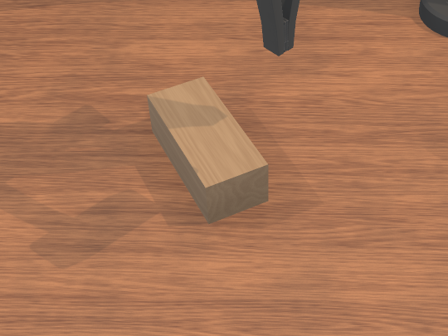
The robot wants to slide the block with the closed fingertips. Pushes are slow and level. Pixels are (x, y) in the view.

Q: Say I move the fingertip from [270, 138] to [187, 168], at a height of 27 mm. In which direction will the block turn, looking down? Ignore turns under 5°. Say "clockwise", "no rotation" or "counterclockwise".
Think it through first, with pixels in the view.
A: In the view, it goes mostly left.
The center of mass is at [206, 146]. Projected to the push's height, it's at [205, 139].
The push's line passes below the center of mass.
Pushing left, below the center of mass, turns it clockwise.
Answer: clockwise
